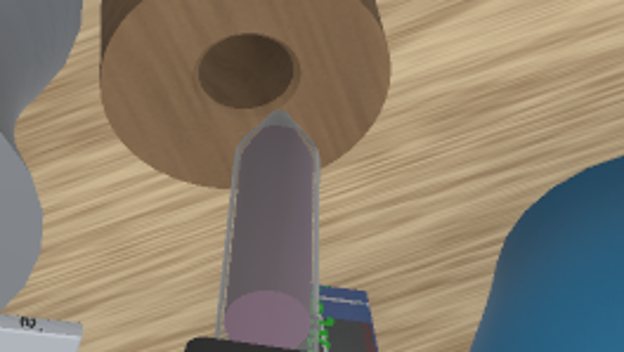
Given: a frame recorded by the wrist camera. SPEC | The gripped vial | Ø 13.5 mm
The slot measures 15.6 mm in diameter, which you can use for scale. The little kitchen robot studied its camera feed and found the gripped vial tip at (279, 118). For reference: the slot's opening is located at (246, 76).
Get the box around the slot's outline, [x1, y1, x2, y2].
[198, 38, 294, 113]
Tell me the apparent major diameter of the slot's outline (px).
95
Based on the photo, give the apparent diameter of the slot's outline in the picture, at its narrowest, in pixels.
74
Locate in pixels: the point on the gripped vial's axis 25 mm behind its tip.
(274, 210)
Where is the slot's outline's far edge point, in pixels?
(252, 112)
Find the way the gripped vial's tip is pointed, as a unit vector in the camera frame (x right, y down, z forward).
[0.00, -0.54, 0.84]
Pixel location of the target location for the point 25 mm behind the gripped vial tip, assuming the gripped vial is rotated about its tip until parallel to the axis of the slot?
(295, 226)
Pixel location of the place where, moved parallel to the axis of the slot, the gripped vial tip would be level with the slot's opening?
(278, 108)
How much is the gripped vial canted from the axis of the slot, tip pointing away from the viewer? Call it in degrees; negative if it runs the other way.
8
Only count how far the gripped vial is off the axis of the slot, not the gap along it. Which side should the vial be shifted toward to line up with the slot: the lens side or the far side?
the lens side
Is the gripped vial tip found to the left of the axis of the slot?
No
